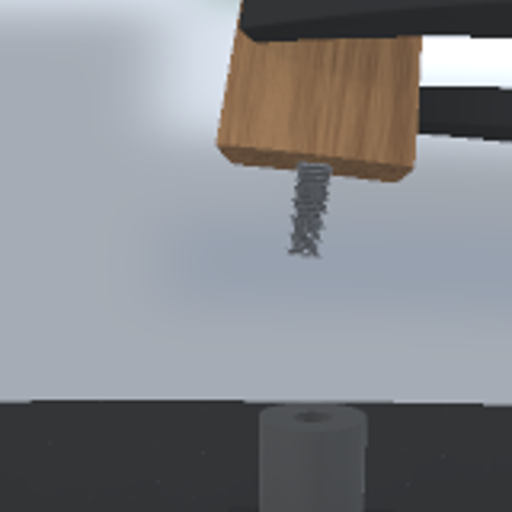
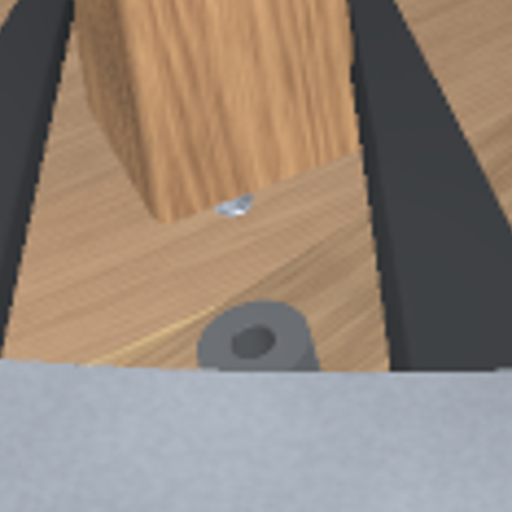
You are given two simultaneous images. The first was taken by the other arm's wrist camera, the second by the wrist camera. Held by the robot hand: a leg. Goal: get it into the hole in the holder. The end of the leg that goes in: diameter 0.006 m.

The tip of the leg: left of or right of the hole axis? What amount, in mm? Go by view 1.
1.6 mm left

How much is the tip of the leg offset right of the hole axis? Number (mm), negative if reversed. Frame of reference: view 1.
-1.6

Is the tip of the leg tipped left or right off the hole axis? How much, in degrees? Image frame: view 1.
6° left

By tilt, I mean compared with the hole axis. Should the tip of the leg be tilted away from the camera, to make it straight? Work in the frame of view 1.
Yes

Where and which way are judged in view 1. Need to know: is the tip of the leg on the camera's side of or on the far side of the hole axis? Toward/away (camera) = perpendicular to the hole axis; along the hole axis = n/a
far side

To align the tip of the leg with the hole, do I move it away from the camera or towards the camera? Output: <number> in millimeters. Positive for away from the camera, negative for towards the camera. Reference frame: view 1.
-3.6
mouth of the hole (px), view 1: (312, 415)
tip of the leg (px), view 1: (303, 256)
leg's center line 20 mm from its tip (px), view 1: (318, 135)
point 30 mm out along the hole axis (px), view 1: (314, 231)
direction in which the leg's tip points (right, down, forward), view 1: [-0.11, 0.96, 0.25]
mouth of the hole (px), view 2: (252, 341)
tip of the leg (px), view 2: (232, 202)
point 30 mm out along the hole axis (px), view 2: (206, 196)
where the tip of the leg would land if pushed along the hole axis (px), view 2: (269, 324)
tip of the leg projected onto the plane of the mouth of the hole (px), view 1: (302, 409)
